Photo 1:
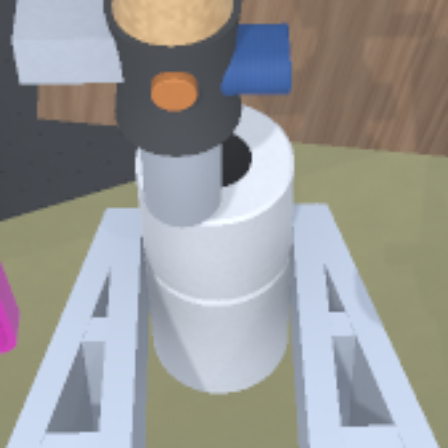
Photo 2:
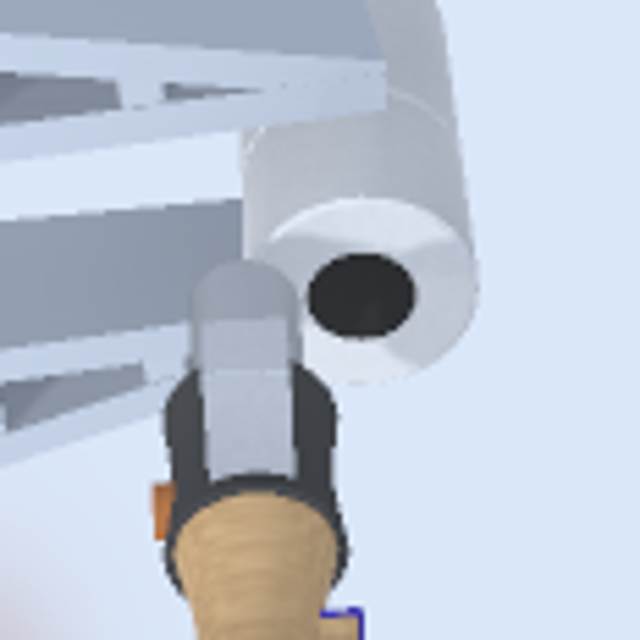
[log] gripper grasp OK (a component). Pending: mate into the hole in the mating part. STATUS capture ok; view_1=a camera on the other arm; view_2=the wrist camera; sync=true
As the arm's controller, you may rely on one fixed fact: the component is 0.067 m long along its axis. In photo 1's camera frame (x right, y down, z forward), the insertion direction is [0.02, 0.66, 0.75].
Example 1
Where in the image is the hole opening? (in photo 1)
(214, 158)
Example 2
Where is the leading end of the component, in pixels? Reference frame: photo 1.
(183, 197)
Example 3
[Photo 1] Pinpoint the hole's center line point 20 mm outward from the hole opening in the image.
(210, 23)
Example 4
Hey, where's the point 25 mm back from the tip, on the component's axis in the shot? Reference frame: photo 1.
(173, 15)
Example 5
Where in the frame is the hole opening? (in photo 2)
(361, 297)
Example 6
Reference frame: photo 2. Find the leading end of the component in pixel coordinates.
(244, 302)
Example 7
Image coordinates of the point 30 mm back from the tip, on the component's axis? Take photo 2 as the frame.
(258, 594)
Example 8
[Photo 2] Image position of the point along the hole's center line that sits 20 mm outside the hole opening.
(376, 476)
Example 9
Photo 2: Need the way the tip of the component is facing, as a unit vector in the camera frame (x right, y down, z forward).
[-0.02, -0.65, 0.76]
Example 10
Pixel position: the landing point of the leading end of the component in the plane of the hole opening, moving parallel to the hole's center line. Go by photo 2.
(243, 267)
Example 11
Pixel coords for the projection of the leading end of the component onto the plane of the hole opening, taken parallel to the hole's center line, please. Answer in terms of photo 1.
(184, 222)
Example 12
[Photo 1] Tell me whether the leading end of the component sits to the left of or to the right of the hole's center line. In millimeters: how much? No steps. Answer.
left, 3 mm
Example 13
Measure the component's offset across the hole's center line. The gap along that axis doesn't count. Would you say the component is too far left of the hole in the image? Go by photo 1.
Yes
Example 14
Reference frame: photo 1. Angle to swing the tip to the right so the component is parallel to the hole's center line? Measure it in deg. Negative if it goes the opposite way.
0
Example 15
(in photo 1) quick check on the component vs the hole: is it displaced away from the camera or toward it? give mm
toward the camera, 8 mm
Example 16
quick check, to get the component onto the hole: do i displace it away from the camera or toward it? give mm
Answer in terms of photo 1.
away from the camera, 8 mm
